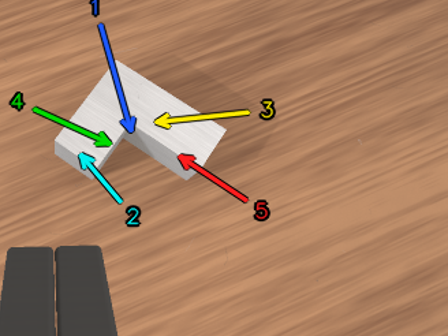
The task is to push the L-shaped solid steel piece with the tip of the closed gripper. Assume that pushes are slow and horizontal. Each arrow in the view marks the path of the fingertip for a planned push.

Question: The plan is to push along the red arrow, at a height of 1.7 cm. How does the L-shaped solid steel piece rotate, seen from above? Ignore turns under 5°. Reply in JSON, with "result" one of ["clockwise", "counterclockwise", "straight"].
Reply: {"result": "straight"}
